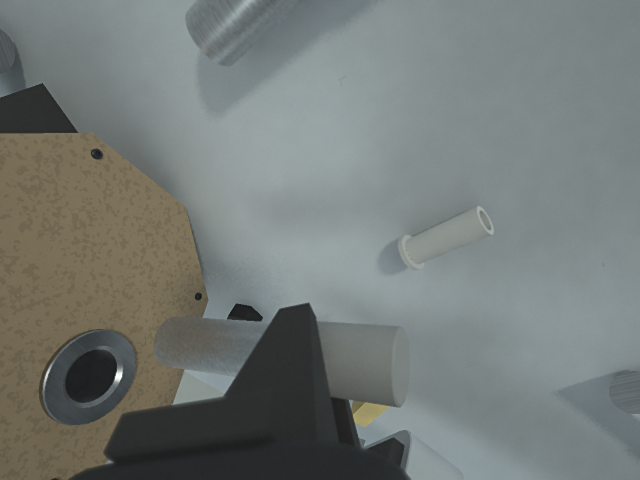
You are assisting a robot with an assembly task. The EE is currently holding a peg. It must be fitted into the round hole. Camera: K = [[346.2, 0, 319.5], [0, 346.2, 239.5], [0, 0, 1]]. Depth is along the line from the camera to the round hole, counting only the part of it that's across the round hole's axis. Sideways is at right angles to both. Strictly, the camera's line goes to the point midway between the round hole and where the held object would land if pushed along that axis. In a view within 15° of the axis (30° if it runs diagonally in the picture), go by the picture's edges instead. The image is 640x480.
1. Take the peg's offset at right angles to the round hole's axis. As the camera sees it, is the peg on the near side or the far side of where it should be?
the far side
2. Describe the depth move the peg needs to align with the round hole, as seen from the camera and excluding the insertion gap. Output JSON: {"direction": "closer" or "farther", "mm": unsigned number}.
{"direction": "closer", "mm": 8}
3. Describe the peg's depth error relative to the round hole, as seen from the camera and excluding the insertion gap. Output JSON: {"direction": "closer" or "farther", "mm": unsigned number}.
{"direction": "farther", "mm": 8}
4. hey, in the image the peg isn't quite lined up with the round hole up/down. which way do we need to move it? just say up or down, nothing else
down
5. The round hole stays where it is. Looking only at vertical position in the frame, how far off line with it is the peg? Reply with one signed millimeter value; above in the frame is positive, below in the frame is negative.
+16 mm
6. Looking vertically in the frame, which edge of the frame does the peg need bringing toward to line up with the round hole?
The bottom edge
